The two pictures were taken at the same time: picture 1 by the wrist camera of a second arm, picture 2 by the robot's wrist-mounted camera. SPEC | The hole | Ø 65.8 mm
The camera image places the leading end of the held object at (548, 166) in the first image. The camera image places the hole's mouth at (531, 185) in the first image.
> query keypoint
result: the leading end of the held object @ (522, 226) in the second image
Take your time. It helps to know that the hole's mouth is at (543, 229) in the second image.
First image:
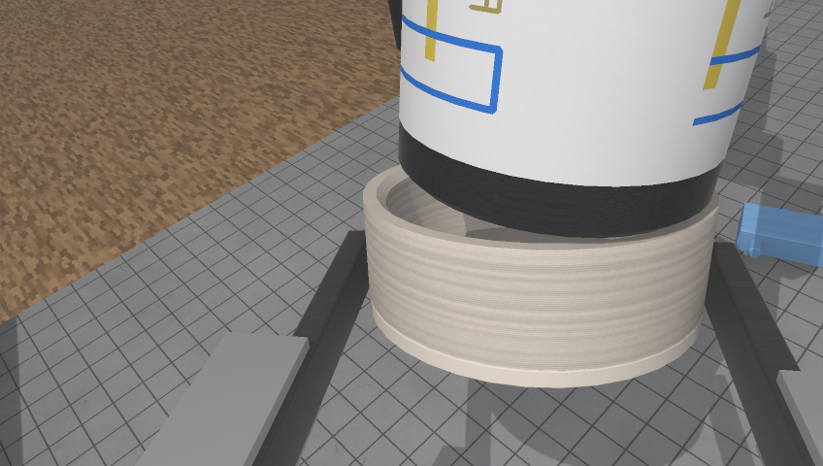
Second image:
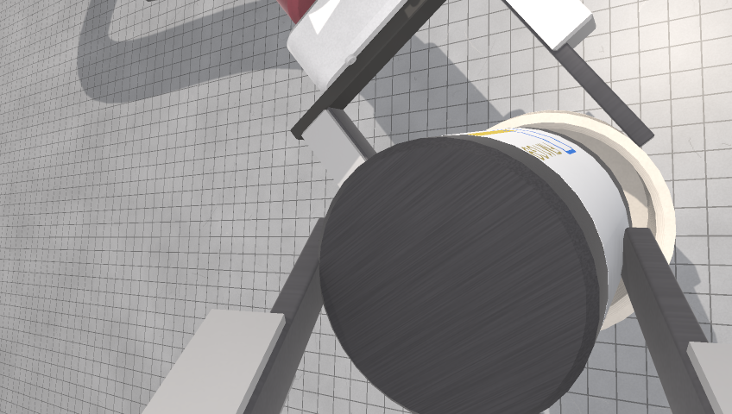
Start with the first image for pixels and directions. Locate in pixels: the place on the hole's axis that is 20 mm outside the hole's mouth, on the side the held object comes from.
(534, 94)
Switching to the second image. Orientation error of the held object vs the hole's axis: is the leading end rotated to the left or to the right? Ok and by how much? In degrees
right, 9.8°
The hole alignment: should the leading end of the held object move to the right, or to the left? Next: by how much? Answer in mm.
right, 6.3 mm
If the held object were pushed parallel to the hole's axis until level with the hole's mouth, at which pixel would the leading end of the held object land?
(524, 222)
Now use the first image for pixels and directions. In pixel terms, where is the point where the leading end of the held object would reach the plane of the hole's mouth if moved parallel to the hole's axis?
(547, 192)
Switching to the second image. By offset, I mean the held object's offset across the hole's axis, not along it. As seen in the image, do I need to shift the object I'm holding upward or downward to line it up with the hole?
downward
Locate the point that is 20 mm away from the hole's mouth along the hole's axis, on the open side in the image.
(540, 245)
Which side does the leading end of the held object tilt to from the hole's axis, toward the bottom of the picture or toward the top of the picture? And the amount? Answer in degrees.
down, 1.4°
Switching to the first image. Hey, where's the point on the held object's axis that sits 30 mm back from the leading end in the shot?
(572, 18)
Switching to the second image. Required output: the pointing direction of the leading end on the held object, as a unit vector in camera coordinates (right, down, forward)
[0.51, -0.16, 0.85]
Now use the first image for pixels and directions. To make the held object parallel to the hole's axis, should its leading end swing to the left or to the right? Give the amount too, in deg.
right, 6.2°
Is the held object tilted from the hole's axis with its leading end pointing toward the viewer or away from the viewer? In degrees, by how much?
away, 7.7°
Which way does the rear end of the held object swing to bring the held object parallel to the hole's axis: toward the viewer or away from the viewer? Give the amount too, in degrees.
away, 7.7°
